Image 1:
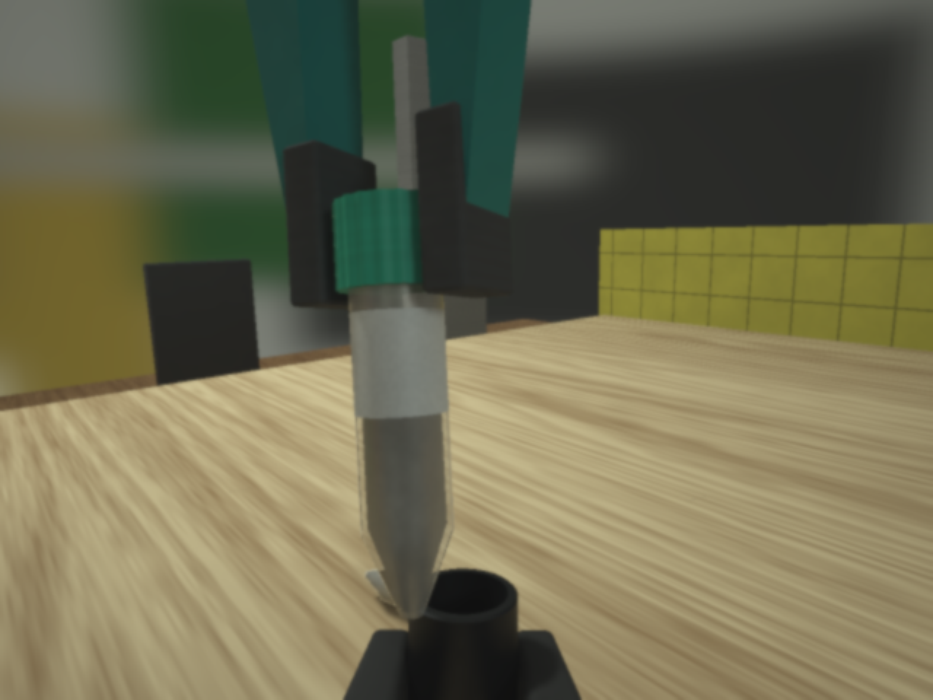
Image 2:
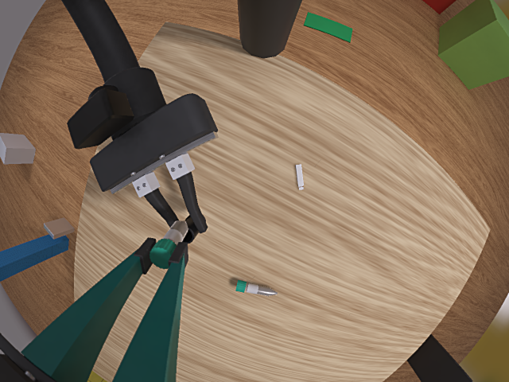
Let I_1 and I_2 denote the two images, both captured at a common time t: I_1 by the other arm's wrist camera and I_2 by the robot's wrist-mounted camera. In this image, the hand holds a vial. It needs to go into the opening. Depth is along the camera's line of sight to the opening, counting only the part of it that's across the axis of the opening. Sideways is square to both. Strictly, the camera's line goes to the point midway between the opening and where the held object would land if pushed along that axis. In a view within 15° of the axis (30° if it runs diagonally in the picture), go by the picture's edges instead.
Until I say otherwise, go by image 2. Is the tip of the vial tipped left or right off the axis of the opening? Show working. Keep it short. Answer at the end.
Tip at (184, 221)
50 mm back along its center line: (165, 251)
If it were straight, that would be at (159, 247)
The difference has a component of 7.6 px right
At about 1.49 px/mm, that's 7.6 / 1.49 = 5.1 mm
Its rear end leans asin(5.1 / 50) = 6° that way, so its tip points left
Final answer: Left
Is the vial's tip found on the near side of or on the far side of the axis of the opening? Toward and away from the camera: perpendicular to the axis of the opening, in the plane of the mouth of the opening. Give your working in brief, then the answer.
Image 2: tip at (184, 221), opening at (184, 235)
Image 1: tip at (411, 614), opening at (463, 591)
Let g be the gap along the axis, d the offset away from image 2's camera, and s the offset to the right in image 2
s ≈ -8.7 mm
In image 2 it looks -8.6 mm out along the axis: 0.53 g + 0.85 d + 0.04 s = -8.6
In image 1 it looks -3.1 mm out along the axis: 0.9 g + 0.17 d + 0.41 s = -3.1
Solving: g = 2.7 mm, d = -11.4 mm
Final answer: Near side
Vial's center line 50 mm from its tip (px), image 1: (394, 267)
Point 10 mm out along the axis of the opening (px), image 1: (463, 532)
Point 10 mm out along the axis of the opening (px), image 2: (181, 239)
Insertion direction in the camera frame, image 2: [0.03, -0.20, 0.98]
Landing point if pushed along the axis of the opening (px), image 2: (185, 220)
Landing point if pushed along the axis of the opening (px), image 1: (411, 632)
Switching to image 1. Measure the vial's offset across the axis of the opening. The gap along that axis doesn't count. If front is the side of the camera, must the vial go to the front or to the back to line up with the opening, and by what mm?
To the back, 12.1 mm.
